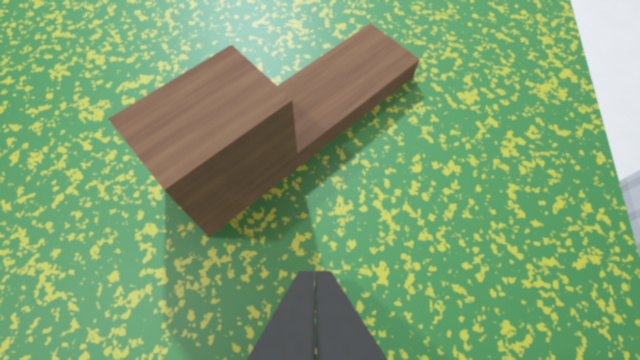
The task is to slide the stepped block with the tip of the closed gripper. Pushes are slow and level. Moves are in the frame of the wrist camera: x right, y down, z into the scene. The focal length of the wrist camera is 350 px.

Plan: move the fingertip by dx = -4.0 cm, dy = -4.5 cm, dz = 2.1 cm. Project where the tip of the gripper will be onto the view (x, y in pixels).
(233, 171)

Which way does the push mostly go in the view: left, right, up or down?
up

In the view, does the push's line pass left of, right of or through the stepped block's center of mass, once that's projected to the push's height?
Left of it

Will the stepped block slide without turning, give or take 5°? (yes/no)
no

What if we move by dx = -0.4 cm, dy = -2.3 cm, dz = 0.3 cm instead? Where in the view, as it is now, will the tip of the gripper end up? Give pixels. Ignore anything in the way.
(306, 221)

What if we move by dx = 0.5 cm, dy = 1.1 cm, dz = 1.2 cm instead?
(325, 293)

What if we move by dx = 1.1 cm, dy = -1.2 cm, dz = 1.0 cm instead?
(339, 243)

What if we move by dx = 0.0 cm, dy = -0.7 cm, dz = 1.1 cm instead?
(315, 254)
